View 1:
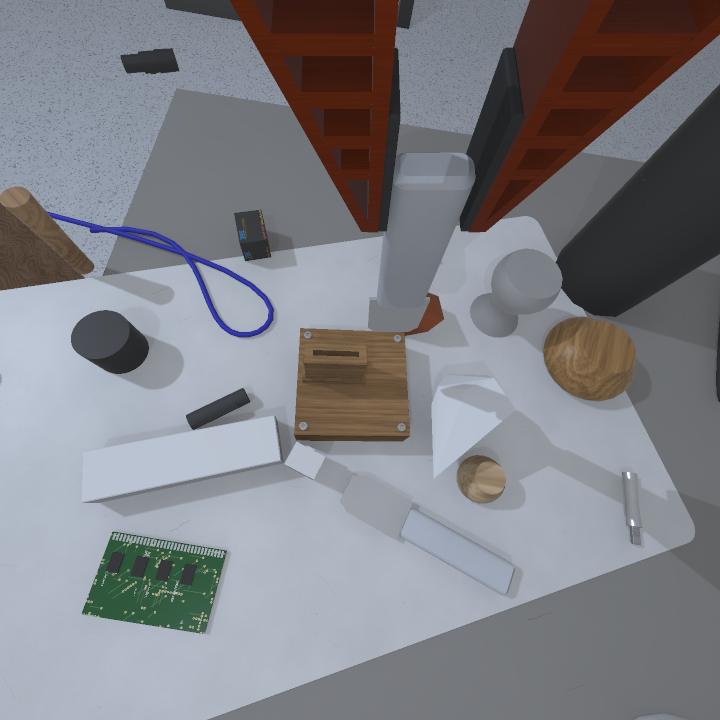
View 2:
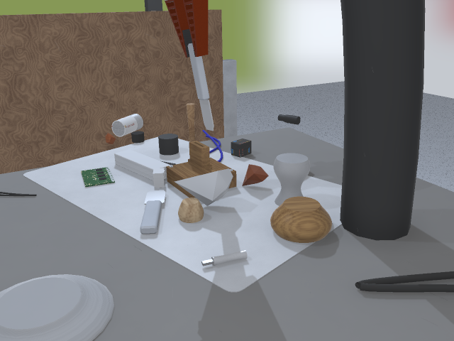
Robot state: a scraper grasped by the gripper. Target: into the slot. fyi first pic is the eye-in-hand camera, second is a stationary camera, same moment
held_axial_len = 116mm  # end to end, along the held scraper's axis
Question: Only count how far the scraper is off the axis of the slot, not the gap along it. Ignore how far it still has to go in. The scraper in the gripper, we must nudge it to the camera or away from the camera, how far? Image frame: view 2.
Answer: Away from the camera, 23 mm.

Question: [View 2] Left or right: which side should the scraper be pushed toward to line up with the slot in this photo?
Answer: left

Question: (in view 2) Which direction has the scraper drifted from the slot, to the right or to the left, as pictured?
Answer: It has drifted to the right.

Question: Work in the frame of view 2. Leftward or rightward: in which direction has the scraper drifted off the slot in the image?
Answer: Rightward

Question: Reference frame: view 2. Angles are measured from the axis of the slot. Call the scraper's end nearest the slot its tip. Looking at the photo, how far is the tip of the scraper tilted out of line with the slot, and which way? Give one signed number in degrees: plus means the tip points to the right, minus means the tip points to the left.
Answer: 9°

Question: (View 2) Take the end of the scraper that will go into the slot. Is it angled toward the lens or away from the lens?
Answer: Toward the lens

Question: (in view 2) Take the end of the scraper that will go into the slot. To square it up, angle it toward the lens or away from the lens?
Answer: Away from the lens
